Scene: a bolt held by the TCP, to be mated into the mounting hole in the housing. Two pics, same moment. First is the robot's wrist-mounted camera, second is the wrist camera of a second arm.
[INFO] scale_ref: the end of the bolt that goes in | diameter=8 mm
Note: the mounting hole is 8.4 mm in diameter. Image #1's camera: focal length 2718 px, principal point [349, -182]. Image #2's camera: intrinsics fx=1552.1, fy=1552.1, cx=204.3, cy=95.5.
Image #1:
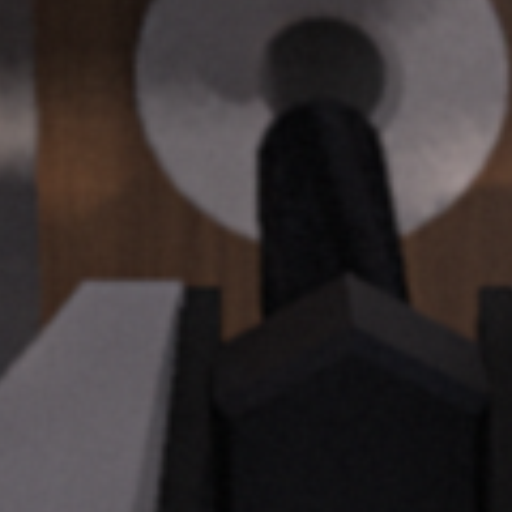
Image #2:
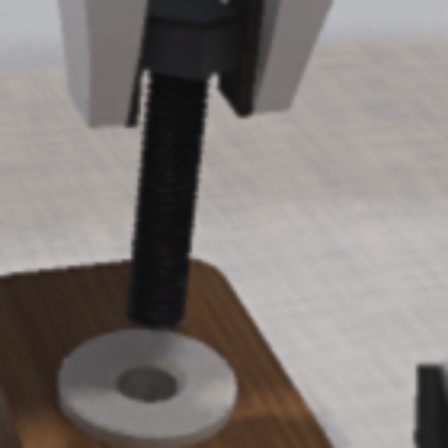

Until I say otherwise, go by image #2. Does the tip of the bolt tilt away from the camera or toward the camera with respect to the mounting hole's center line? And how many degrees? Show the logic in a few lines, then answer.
If it were straight, the bolt would be seen about 56° from end-on
It's seen about 60° from end-on
Its rear end leans 60 - 56 = 4° away from the camera, so its tip points toward the camera
Final answer: toward, 4°
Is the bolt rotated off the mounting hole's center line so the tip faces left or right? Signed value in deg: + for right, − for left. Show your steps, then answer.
Tip at [154, 316]
30 mm back along its center line: [176, 105]
If it were straight, that would be at [170, 111]
The difference has a component of 5.3 px right
At about 8.14 px/mm, that's 5.3 / 8.14 = 0.7 mm
Its rear end leans asin(0.7 / 30) = 1° that way, so its tip points left
Final answer: -1
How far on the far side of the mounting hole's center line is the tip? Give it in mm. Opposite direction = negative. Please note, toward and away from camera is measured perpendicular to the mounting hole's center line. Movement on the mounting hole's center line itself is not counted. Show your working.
Image #2: tip at [154, 316], mounting hole at [147, 378]
Image #1: tip at [320, 157], mounting hole at [321, 83]
Let g be the gap along the axis, d the offset away from image #2's camera, and s the offset to the right in image #2
s ≈ 0.3 mm
In image #2 it looks 8.0 mm out along the axis: 0.81 g + 0.59 d = 8.0
In image #1 it looks 4.5 mm out along the axis: 0.36 g - 0.88 d + 0.3 s = 4.5
Solving: g = 10.4 mm, d = -0.7 mm
Final answer: -0.7
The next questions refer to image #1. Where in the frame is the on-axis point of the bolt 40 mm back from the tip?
[350, 451]
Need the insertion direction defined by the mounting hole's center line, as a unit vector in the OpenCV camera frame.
[0.00, -0.27, 0.96]
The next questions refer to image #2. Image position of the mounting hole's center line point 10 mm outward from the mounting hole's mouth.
[152, 316]
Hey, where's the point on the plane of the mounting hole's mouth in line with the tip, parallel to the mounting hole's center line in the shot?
[149, 381]
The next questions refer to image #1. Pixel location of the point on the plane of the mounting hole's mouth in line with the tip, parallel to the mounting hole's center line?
[322, 93]
